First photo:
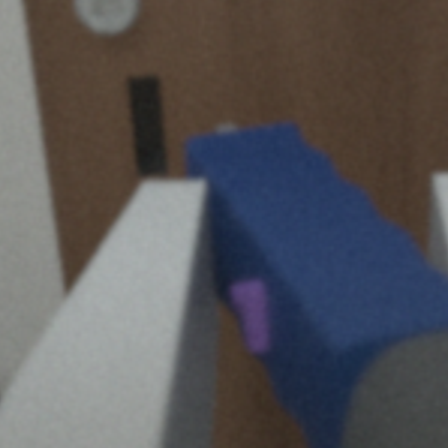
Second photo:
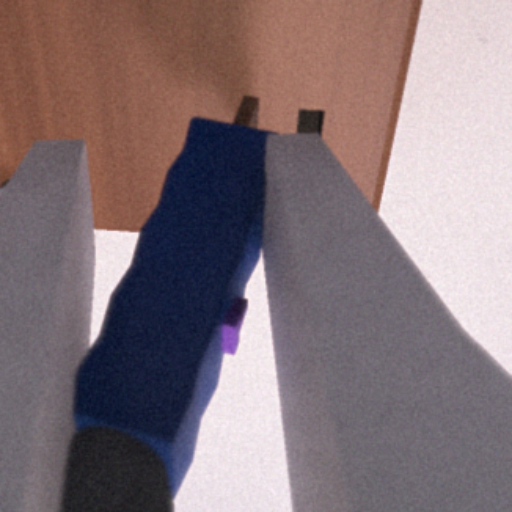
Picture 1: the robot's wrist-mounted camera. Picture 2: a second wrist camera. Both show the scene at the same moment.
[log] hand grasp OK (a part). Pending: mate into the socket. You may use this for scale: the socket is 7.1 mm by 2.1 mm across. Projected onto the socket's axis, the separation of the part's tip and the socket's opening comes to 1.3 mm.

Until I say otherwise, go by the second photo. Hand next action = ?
Swing the part's back end 12° right, pivoting on its tip. Shift the part 0.48 cm right and 0.30 cm away from the camera. Then slide it straight in.
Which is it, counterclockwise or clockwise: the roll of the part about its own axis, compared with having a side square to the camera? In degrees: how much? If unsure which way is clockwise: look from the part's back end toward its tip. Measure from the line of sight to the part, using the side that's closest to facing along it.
Counterclockwise, 13°
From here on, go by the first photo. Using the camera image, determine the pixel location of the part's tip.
(225, 167)
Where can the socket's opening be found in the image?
(148, 127)
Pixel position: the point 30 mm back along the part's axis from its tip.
(403, 397)
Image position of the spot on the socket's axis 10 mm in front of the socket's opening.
(148, 187)
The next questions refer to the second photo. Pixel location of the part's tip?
(250, 123)
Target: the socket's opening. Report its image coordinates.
(308, 141)
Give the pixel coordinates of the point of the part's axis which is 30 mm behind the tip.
(127, 440)
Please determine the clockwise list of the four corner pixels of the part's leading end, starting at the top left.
(244, 93), (260, 96), (256, 151), (242, 148)
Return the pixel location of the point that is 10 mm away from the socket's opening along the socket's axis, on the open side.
(307, 227)
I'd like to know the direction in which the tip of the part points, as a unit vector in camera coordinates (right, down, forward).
[0.33, -0.70, 0.63]
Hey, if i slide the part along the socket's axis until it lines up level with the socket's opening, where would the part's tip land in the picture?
(251, 113)
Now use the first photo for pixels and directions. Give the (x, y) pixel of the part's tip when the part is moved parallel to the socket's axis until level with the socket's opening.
(224, 160)
